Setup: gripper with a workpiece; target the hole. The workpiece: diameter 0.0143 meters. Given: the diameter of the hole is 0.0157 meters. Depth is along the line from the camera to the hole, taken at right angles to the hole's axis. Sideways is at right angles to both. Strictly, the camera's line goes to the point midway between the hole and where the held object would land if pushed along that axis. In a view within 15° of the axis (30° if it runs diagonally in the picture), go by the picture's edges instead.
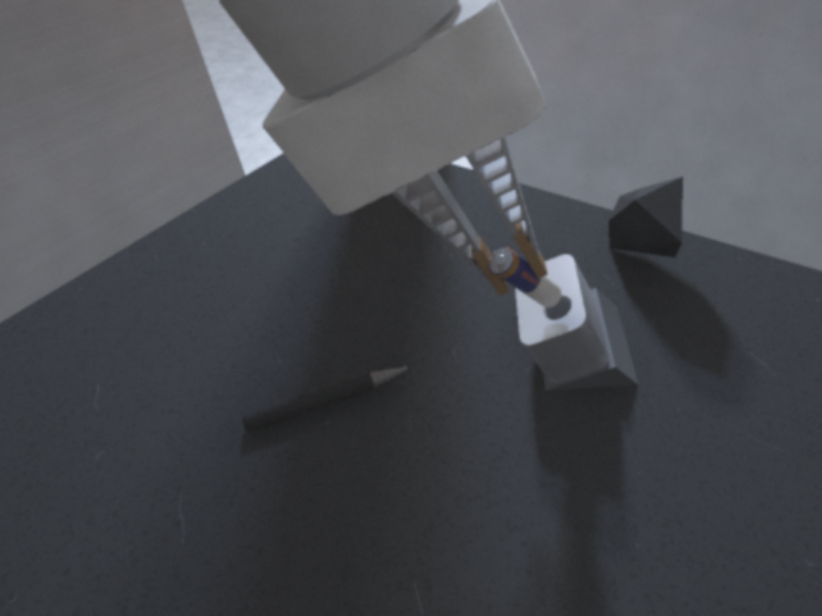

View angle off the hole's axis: 46 degrees
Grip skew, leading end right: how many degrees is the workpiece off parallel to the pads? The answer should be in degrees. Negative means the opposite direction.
+9
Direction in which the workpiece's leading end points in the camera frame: [0.50, 0.41, 0.76]
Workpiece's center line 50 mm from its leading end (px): (500, 260)
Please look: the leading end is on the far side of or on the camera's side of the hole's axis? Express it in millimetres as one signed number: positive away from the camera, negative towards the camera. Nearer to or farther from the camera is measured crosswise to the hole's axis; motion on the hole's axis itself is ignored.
+1
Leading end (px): (549, 295)
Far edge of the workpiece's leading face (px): (543, 286)
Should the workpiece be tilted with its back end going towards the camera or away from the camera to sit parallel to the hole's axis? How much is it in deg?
Away, 15 degrees
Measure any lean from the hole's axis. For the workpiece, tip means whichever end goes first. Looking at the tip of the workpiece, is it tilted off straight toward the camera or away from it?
Away
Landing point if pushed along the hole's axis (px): (557, 306)
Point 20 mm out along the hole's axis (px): (543, 284)
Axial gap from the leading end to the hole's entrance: 10 mm
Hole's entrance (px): (557, 307)
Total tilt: 19 degrees
